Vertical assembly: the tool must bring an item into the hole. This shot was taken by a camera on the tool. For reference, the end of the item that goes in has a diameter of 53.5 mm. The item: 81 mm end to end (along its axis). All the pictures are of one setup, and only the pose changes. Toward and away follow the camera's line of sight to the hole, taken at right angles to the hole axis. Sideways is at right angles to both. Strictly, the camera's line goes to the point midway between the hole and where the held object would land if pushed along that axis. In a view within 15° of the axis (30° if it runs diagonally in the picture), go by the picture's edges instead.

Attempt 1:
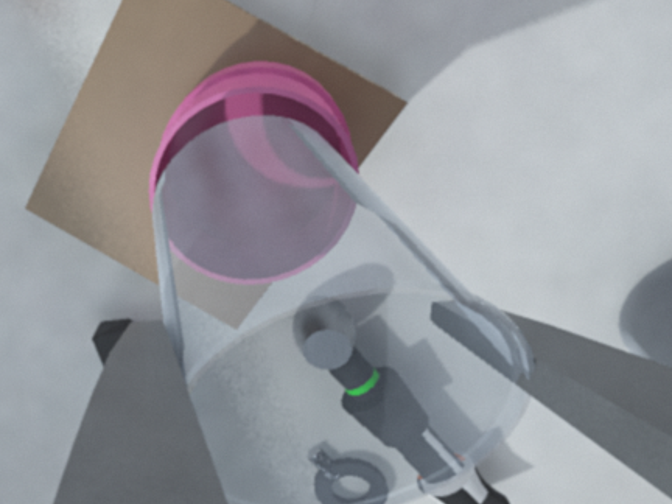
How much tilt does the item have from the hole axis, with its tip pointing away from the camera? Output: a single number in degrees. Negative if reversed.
-14
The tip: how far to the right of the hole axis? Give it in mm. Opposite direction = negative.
-0.9

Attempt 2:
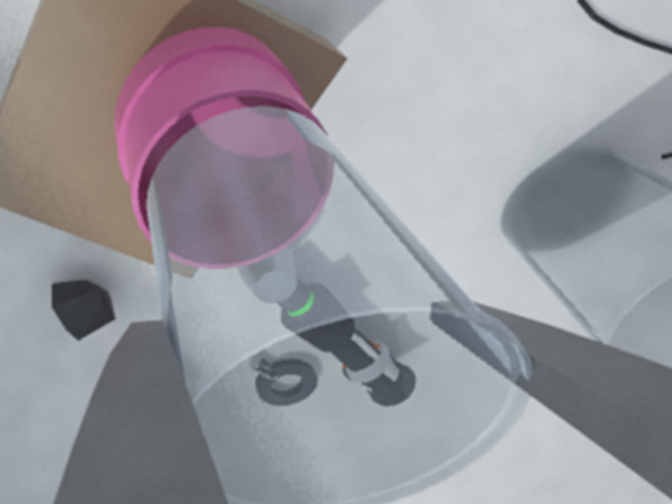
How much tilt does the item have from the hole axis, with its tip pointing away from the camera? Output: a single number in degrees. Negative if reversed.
-4
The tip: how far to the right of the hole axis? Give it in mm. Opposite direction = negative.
1.6

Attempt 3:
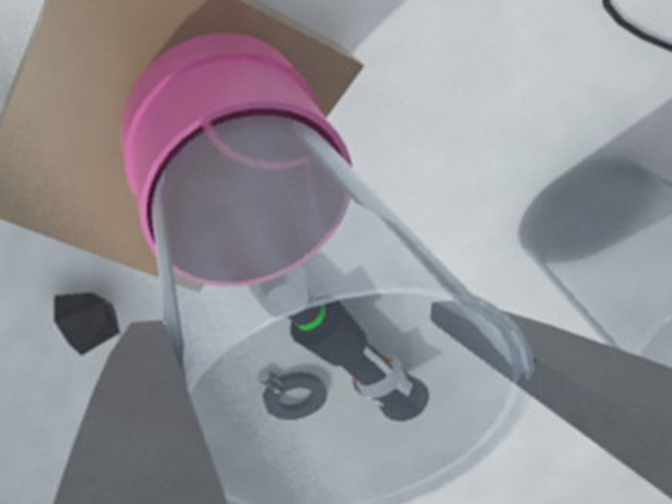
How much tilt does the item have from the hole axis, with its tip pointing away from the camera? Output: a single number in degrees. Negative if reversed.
0
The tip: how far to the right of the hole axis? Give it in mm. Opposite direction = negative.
0.0

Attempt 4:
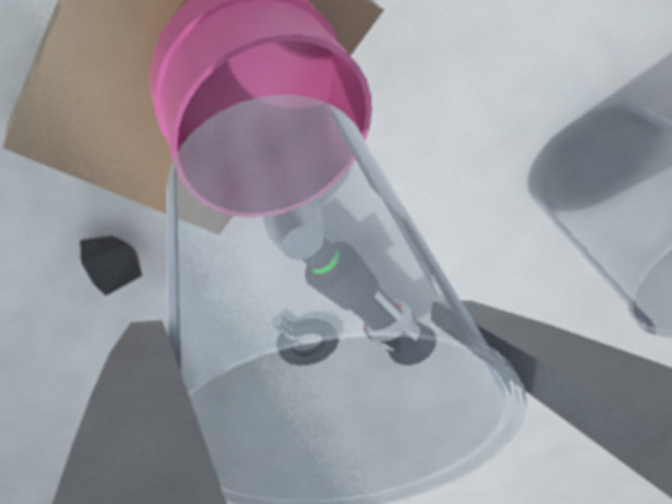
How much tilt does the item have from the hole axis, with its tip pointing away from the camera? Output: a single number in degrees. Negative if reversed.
-4
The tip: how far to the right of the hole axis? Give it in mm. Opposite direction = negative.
-7.2

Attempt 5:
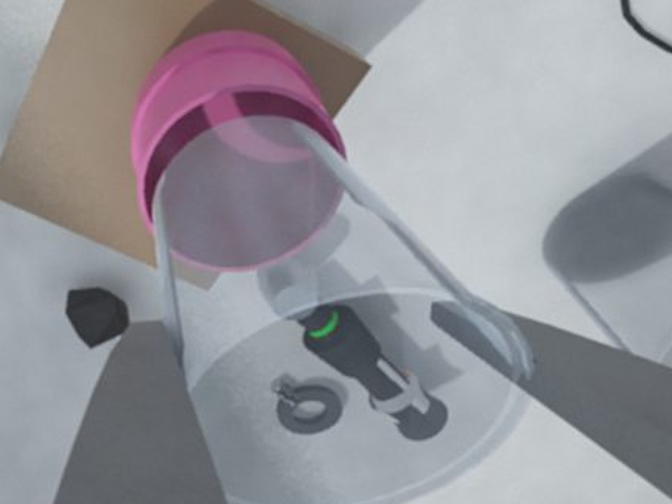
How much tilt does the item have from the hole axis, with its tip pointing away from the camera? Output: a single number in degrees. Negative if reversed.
-5

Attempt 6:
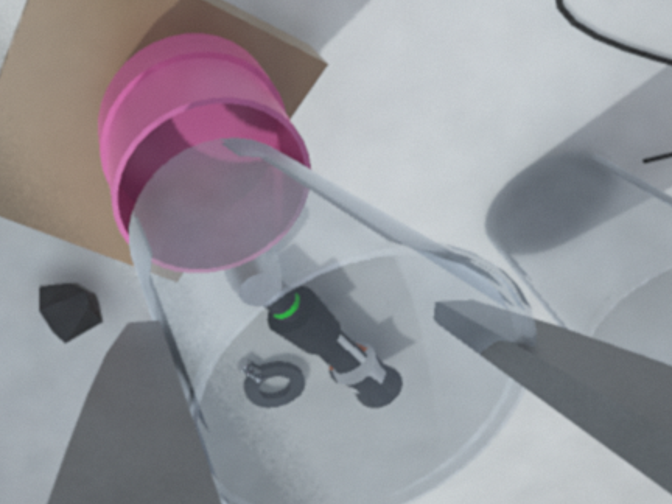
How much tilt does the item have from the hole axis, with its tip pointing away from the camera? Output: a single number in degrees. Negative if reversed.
5
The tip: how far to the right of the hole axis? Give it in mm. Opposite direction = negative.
-1.2

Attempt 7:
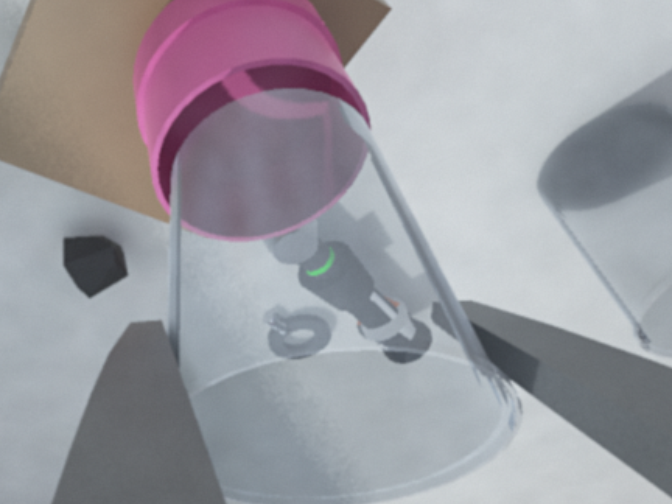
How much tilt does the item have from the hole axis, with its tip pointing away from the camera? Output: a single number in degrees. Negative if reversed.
-2
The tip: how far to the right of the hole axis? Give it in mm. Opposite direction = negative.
1.5

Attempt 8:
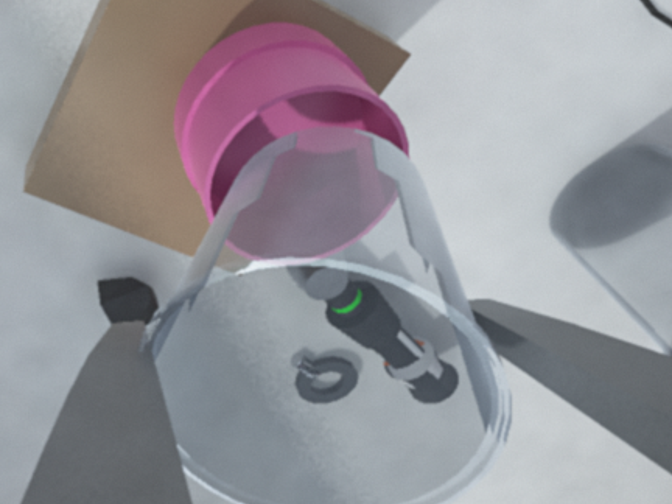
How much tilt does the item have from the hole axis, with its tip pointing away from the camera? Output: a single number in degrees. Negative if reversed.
16
